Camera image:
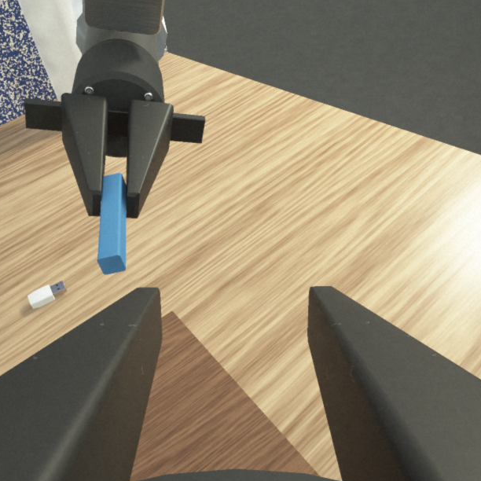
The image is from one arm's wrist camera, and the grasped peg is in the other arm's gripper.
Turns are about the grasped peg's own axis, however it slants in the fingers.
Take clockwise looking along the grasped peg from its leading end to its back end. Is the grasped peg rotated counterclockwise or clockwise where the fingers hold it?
counterclockwise
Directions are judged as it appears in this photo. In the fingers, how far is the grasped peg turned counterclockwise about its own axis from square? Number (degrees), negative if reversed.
20
